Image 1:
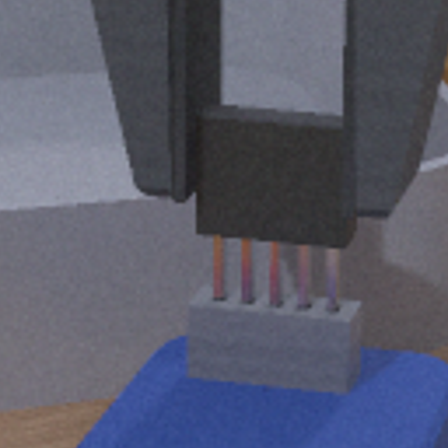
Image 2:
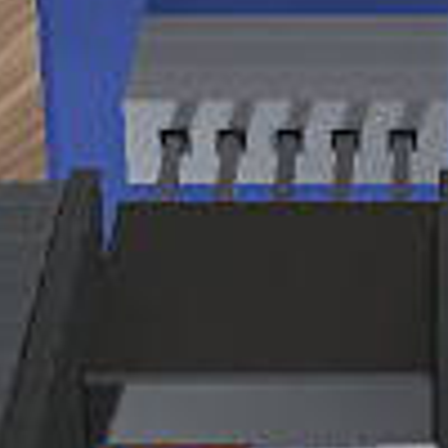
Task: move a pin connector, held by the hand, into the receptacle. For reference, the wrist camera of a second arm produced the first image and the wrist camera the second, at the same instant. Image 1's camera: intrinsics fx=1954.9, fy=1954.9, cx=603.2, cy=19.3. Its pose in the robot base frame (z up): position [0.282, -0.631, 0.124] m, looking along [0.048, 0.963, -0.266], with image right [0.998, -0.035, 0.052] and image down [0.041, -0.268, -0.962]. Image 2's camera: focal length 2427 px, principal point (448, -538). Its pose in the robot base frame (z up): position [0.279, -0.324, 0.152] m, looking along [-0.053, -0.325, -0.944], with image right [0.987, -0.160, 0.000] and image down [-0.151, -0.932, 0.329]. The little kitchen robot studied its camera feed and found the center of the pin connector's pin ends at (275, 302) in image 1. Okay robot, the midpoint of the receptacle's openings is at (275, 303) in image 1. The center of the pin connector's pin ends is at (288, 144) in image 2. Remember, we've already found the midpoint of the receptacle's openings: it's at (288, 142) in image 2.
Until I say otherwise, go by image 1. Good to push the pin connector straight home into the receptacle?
Yes. It's lined up and straight, so slide it straight in.

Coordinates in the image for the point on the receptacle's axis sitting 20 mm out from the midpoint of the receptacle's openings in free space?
(276, 147)

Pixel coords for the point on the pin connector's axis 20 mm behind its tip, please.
(277, 145)

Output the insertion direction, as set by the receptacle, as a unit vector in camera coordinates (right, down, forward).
[-0.05, 0.96, 0.27]

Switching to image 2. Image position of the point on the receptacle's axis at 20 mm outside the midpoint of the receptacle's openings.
(265, 364)

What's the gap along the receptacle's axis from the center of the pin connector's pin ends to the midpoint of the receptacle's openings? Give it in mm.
0.2 mm

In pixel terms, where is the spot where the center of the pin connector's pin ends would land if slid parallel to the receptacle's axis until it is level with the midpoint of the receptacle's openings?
(288, 142)

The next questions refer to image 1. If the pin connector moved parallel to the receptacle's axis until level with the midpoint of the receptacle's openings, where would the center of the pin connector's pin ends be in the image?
(275, 303)
